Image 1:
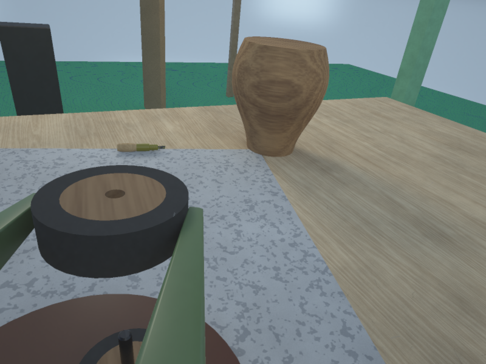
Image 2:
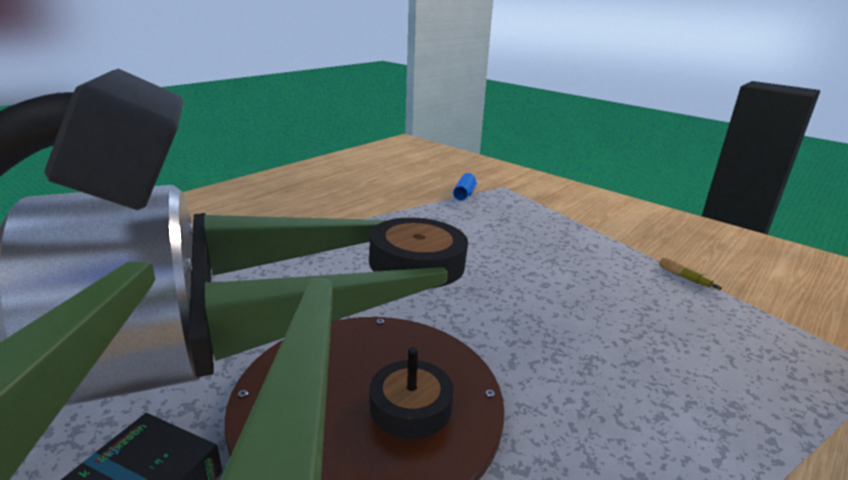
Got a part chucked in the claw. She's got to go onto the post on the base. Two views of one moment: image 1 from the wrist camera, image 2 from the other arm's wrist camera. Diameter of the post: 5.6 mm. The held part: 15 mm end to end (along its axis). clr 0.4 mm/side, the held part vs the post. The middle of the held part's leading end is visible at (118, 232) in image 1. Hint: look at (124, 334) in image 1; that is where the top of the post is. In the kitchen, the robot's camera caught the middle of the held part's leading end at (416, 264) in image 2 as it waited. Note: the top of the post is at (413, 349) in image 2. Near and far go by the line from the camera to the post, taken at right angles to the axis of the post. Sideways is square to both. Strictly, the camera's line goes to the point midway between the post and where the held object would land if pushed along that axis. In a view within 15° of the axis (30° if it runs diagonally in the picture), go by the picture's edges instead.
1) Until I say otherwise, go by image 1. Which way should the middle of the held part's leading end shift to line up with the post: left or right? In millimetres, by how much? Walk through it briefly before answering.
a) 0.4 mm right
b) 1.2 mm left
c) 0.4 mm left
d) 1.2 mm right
Leading end at (118, 232), post at (124, 334)
Gap along the axis ≈ 54.0 mm
Pushed straight on, it lands at (128, 334)
Its miss has a component of 3.1 px right
Scale that way ≈ 2.56 px/mm
Offset = 3.1 / 2.56 = 1.2 mm
Answer: b
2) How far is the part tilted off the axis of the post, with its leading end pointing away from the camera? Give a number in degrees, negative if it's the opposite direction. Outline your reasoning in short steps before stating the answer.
If it were straight, the part would be seen about 53° from end-on
It's seen about 56° from end-on
Its top leans 56 - 53 = 3° away from the camera, so its leading end points towards the camera
Answer: -3
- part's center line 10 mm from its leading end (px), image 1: (116, 207)
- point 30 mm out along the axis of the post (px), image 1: (119, 282)
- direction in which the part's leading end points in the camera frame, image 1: [-0.09, 0.90, 0.43]
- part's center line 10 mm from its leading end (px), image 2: (418, 246)
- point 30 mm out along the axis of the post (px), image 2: (414, 303)
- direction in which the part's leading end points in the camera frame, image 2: [-0.09, 0.90, 0.43]
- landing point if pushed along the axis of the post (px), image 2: (413, 351)
